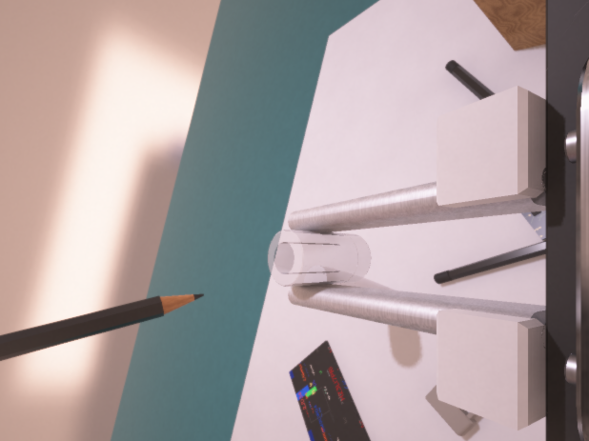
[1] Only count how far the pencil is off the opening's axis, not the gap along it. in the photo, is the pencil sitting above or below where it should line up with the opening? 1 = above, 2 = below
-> 2
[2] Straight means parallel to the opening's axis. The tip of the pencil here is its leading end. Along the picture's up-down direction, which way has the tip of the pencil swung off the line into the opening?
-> Upward
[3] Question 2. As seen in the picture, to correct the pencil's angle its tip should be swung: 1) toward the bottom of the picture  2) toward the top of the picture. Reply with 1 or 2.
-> 1
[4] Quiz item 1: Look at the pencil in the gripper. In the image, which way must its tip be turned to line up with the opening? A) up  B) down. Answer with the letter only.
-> B
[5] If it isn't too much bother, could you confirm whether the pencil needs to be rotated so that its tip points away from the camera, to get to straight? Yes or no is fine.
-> Yes
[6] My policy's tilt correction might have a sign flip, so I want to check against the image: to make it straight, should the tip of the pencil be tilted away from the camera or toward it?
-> The tip should be tilted away from the camera.
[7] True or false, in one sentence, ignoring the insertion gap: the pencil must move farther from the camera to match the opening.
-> False, it must not move farther from the camera.
